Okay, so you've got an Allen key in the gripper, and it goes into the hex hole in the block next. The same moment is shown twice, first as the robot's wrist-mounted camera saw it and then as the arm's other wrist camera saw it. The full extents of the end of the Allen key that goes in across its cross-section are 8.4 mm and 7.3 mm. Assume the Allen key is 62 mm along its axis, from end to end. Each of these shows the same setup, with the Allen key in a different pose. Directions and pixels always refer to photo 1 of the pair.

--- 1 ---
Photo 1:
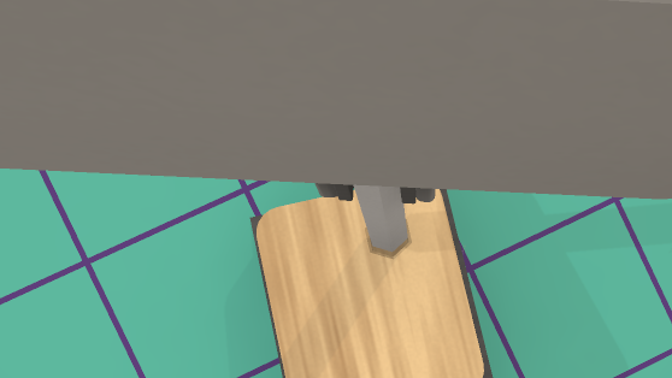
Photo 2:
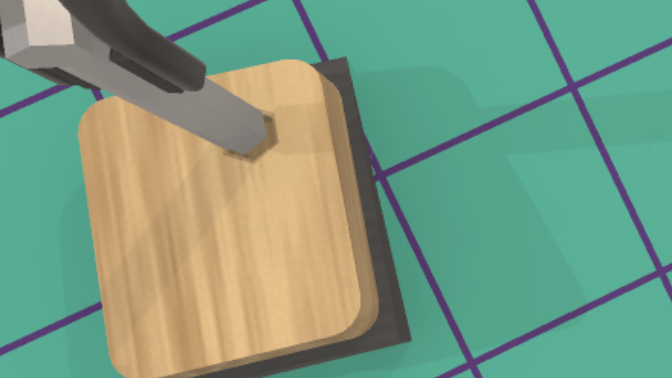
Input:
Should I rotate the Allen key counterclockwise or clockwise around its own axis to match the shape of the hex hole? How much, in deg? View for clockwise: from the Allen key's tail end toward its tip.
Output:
0°
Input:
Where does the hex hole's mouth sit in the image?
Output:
(388, 235)
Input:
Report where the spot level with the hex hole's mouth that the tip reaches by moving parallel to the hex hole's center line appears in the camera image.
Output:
(388, 235)

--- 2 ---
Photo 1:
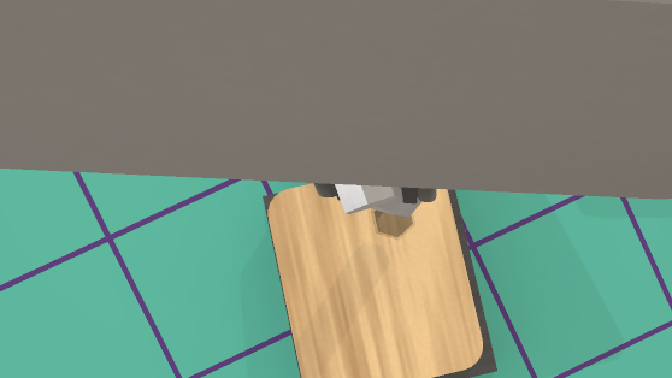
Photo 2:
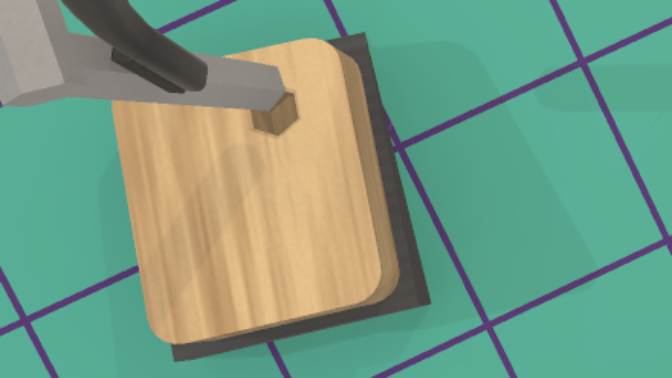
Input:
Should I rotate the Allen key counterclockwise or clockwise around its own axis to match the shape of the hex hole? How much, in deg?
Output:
Clockwise, 6°
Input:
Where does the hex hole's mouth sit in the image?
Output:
(393, 217)
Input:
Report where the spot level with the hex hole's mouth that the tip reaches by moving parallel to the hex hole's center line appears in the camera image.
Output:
(405, 207)

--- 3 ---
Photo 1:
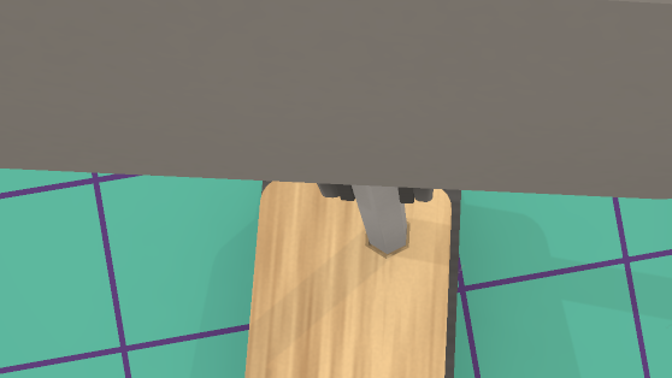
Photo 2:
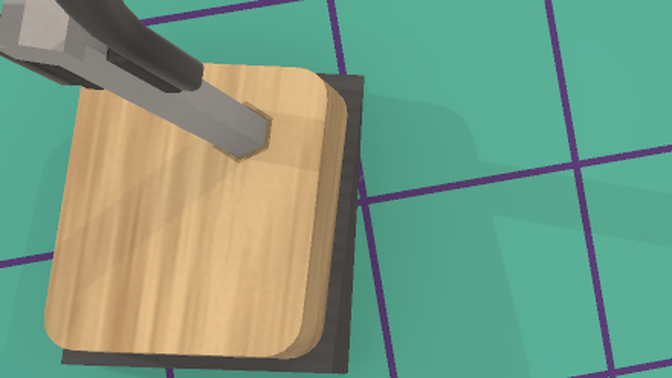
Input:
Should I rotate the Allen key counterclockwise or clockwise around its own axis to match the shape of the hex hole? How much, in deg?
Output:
0°
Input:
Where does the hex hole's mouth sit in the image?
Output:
(387, 234)
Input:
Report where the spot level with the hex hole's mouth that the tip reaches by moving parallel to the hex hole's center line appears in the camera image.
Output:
(388, 234)

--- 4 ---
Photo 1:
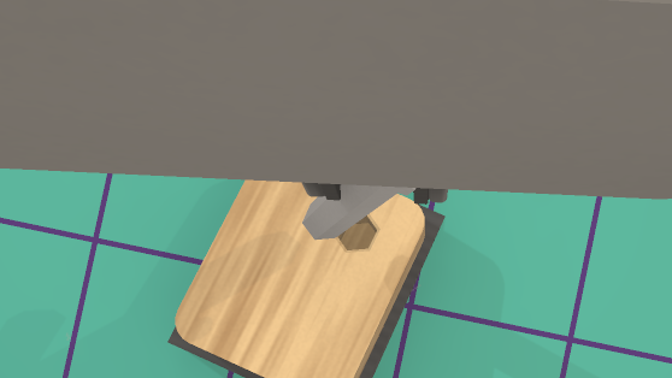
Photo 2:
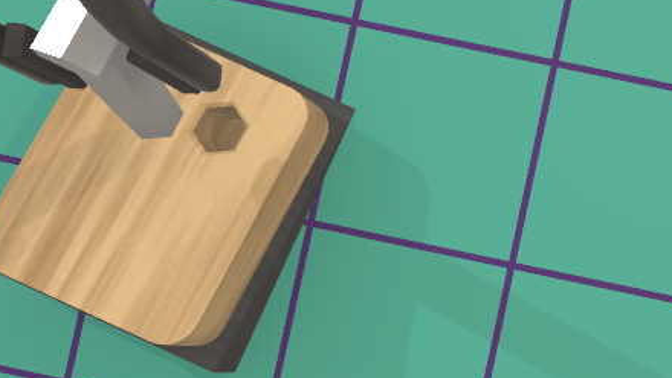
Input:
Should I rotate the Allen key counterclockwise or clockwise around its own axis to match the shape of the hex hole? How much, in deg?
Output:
Clockwise, 3°
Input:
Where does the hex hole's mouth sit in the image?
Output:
(356, 231)
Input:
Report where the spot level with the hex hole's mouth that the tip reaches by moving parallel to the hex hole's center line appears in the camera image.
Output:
(328, 231)
